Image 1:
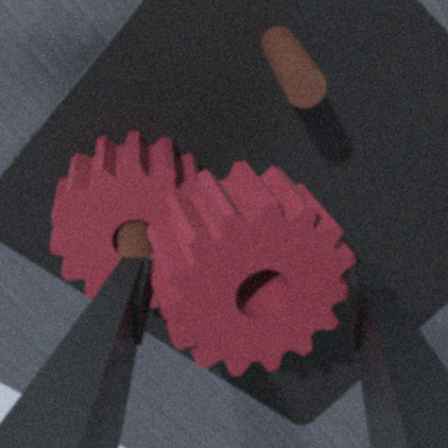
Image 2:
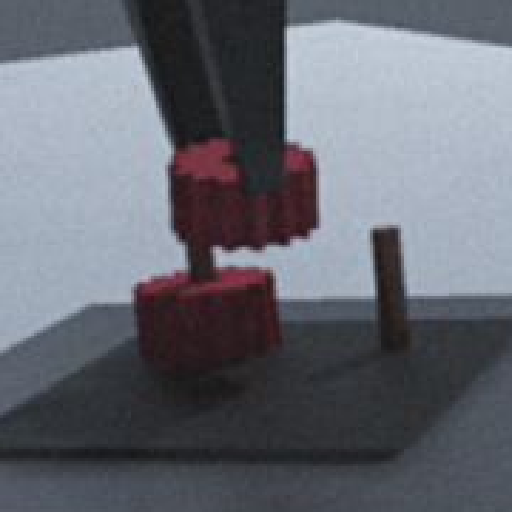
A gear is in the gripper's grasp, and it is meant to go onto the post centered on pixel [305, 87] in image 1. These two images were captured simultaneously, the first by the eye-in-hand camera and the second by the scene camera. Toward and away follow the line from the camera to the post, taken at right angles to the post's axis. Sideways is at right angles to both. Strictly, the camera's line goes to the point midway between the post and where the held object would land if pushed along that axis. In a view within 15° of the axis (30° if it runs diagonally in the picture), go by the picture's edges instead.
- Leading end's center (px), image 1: (233, 246)
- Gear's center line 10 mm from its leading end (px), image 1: (251, 276)
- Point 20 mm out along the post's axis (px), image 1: (335, 134)
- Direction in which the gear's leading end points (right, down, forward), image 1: [-0.30, -0.48, 0.82]
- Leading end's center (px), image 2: (245, 228)
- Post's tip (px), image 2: (384, 228)
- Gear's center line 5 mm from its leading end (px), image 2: (244, 206)
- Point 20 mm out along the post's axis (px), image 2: (375, 135)
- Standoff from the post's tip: 2.9 mm
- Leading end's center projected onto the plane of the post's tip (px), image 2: (246, 241)
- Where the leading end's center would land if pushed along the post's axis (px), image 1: (231, 238)

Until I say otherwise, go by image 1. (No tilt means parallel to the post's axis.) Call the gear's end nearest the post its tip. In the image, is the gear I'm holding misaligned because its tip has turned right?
No

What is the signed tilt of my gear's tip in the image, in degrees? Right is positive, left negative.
-9.4°

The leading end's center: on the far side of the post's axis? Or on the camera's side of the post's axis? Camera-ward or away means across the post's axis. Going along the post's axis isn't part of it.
Far side

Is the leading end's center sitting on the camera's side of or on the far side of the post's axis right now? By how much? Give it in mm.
21.2 mm to the far side

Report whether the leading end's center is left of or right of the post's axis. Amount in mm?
20.9 mm left

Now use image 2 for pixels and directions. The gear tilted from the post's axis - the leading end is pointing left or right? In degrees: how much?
3.7° left

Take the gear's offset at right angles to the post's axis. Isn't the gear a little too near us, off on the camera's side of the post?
No

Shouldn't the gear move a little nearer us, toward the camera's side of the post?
Yes
